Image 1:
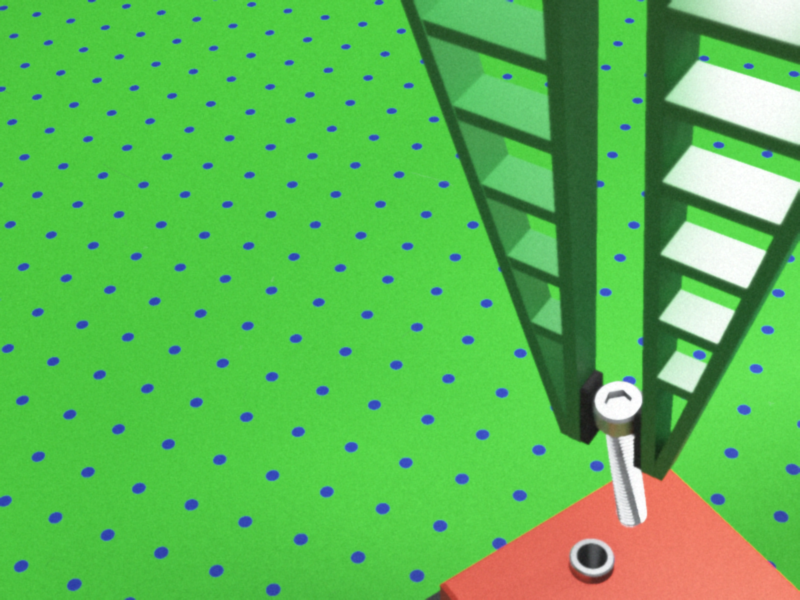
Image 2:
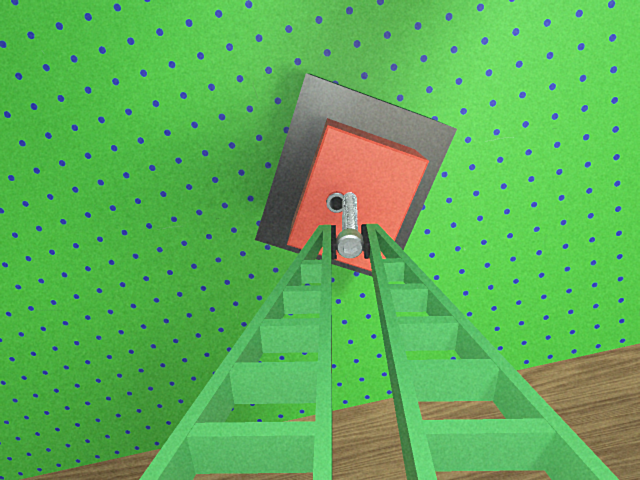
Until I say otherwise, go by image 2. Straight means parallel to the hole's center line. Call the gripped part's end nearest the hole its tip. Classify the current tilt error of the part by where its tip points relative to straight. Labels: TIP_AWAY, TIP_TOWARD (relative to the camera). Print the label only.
TIP_TOWARD
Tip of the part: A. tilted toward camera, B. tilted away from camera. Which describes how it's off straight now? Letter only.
A
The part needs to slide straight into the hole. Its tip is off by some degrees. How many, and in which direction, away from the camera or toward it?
8 degrees, toward the camera.
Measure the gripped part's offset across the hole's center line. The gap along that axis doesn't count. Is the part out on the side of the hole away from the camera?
No
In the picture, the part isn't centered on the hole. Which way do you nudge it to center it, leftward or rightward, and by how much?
Leftward, 6 mm
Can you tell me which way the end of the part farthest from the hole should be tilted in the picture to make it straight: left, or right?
Right
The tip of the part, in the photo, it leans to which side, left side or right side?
right
